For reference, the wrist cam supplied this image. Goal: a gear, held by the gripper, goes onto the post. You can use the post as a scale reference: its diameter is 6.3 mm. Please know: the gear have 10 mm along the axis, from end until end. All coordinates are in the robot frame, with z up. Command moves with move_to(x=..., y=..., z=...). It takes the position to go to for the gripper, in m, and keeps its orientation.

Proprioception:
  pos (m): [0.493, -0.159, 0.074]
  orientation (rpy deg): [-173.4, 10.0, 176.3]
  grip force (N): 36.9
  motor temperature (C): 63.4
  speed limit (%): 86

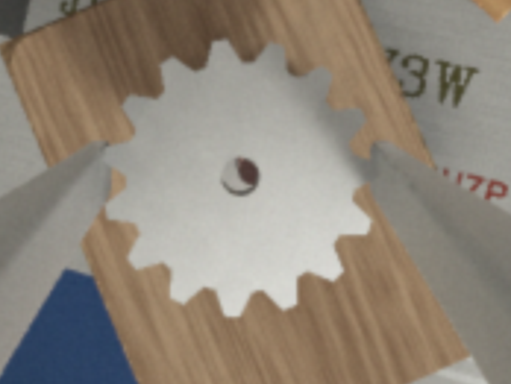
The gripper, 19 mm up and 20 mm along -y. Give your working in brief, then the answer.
Now at [0.493, -0.159, 0.074]
Move by [0.000, -0.020, 0.019]
x: 0.493 + 0.000 = 0.493
y: -0.159 - 0.020 = -0.179
z: 0.074 + 0.019 = 0.093
Answer: move_to(x=0.493, y=-0.179, z=0.093)
